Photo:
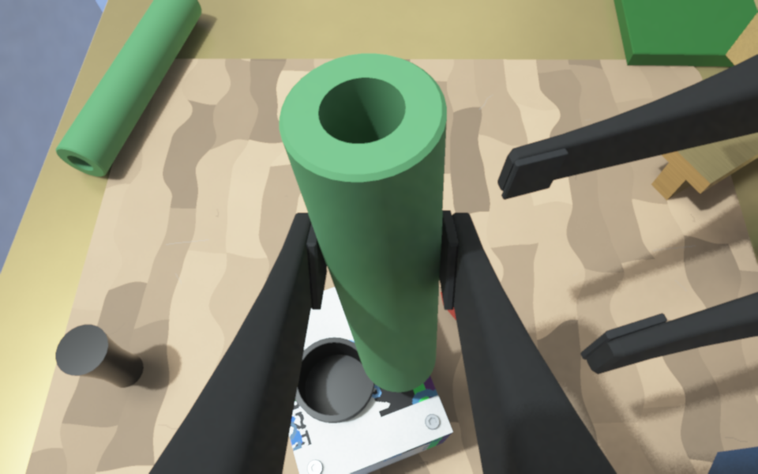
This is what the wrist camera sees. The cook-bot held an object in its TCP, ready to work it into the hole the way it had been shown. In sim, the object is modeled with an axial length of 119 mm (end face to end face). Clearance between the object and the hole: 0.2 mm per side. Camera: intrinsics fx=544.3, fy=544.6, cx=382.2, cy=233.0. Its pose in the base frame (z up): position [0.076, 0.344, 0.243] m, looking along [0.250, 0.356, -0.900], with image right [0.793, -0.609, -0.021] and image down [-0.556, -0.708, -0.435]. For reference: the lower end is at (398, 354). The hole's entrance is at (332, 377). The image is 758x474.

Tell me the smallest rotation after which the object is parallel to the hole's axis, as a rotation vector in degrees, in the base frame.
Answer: [5, 0, 0]

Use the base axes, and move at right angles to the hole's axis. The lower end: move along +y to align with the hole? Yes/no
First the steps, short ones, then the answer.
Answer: Move right ≈ -23.2 mm, along [0.79, -0.61, 0.00]
Move toward the bottom of the picture ≈ 5.4 mm, along [-0.61, -0.79, 0.00]
y: -23.2 × -0.61 + 5.4 × -0.79 = 9.9 mm
=> yes

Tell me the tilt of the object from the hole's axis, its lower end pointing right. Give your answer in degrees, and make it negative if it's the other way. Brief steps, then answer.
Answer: Lower end at (398, 354)
50 mm back along its center line: (389, 295)
If it were straight, that would be at (399, 308)
The difference has a component of 9.8 px left
At about 3.91 px/mm, that's 9.8 / 3.91 = 2.5 mm
Its top leans asin(2.5 / 50) = 3° that way, so its lower end points right
=> 3

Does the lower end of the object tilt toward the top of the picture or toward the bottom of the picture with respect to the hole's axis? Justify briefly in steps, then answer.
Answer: Lower end at (398, 354)
50 mm back along its center line: (389, 295)
If it were straight, that would be at (399, 308)
The difference has a component of 13.3 px toward the top of the picture
At about 3.74 px/mm, that's 13.3 / 3.74 = 3.6 mm
Its top leans asin(3.6 / 50) = 4° that way, so its lower end points toward the bottom of the picture
=> down

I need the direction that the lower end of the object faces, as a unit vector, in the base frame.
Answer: [0.00, -0.09, -1.00]

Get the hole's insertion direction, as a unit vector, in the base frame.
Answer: [0.00, 0.00, -1.00]

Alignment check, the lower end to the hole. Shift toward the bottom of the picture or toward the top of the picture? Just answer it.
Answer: down

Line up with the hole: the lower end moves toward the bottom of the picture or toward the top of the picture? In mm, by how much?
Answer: down, 5.4 mm

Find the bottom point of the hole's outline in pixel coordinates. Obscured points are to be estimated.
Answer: (331, 415)

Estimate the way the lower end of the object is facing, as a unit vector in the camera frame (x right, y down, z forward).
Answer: [0.07, 0.50, 0.86]

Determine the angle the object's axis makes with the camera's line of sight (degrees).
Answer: 18 deg

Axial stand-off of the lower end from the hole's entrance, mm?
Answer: Unclear when looking along the axis: probably 0 to 20 mm. A side view would help.

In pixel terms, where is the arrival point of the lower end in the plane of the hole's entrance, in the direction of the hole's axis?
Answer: (398, 362)

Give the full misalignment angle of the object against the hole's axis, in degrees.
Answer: 5 deg
